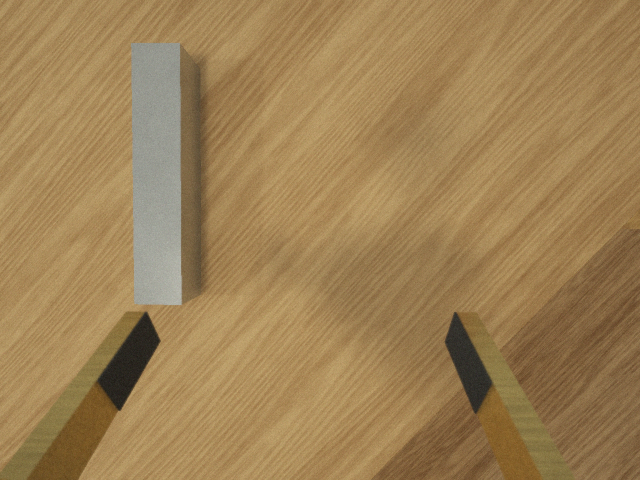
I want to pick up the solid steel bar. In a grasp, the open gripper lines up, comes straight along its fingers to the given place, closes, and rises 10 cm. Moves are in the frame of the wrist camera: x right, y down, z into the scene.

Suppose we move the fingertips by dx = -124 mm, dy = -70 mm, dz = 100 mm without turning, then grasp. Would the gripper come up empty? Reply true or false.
false

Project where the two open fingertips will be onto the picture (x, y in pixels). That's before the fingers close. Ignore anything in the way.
[59, 184] and [207, 183]
